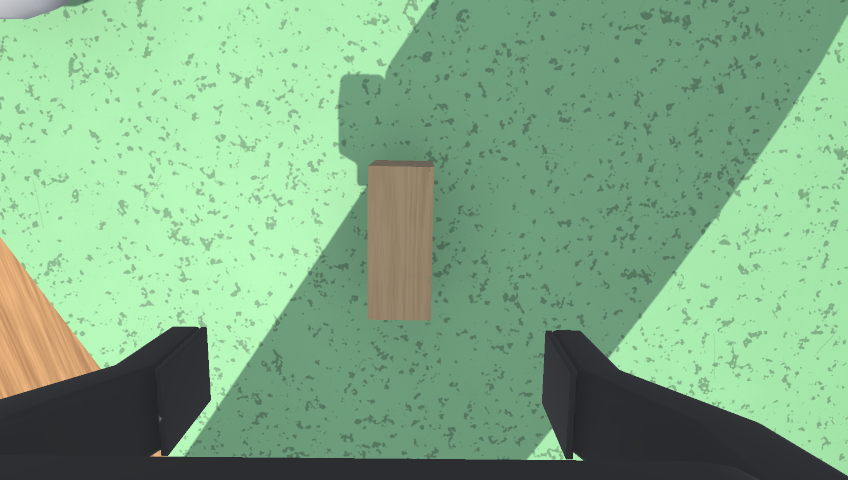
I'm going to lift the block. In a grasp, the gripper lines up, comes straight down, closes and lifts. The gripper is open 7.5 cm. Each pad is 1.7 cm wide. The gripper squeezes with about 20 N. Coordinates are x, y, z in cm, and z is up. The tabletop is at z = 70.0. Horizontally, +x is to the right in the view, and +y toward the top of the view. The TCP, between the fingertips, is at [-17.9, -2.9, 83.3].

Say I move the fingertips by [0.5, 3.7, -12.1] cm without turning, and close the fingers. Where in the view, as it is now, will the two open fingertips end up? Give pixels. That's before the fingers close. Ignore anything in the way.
[317, 163] and [501, 165]

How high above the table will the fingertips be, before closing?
1.2 cm

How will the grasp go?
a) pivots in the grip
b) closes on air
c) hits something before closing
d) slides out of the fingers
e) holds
e
